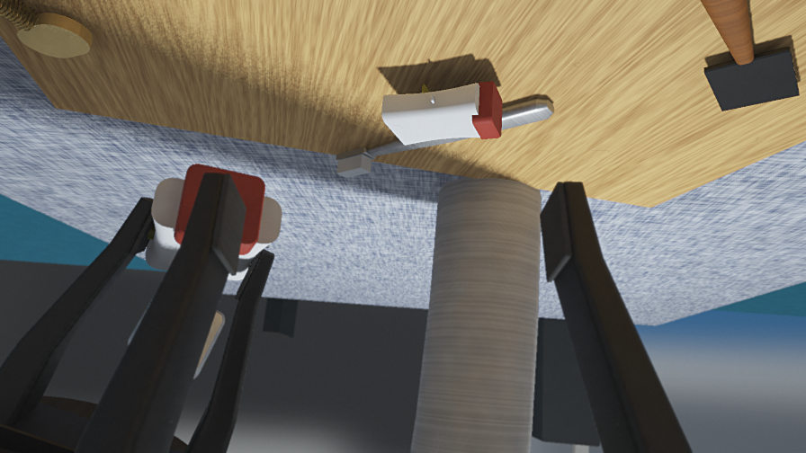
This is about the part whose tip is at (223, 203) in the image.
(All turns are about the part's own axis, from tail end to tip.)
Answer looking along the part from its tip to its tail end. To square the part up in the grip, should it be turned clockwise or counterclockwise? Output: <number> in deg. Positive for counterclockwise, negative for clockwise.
-17
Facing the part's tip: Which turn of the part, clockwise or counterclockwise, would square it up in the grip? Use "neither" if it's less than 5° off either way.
Clockwise
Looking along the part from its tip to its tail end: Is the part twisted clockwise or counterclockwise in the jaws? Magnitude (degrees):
17° counterclockwise
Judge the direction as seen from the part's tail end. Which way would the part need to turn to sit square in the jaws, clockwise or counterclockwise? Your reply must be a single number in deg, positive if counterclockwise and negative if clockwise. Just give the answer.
+17
